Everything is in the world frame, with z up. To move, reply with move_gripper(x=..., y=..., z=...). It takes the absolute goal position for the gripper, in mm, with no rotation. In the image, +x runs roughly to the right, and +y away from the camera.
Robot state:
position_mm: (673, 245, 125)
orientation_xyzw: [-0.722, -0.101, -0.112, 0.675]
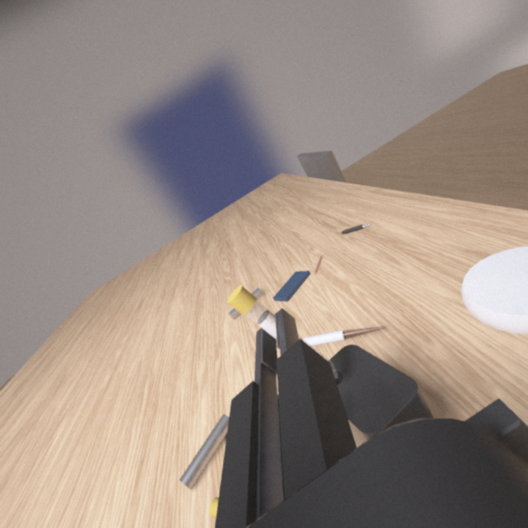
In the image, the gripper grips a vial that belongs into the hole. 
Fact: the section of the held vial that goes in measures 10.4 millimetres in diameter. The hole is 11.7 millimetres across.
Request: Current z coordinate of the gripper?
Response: 125
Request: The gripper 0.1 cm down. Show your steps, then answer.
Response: Now at (673, 245, 125)
Move by (0, 0, -1)
x: 673 + 0 = 673
y: 245 + 0 = 245
z: 125 - 1 = 124
So: move_gripper(x=673, y=245, z=124)
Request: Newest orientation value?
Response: [-0.722, -0.101, -0.112, 0.675]
